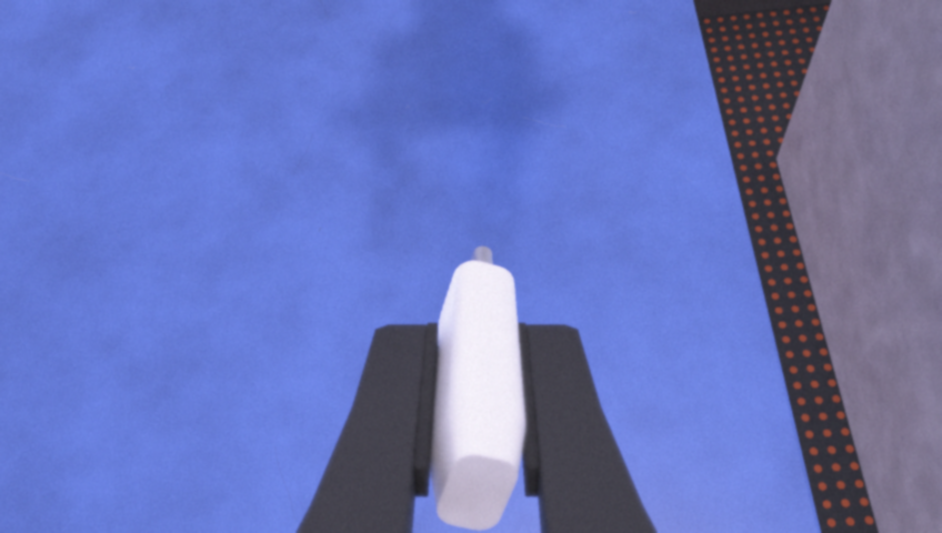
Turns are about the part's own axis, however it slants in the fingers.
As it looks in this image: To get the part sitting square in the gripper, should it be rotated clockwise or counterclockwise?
counterclockwise
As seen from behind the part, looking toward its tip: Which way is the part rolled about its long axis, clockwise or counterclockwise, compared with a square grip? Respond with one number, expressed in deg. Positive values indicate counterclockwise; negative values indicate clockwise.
-16.6
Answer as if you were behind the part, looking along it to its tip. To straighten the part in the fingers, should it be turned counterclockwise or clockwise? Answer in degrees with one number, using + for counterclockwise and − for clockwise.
16.6
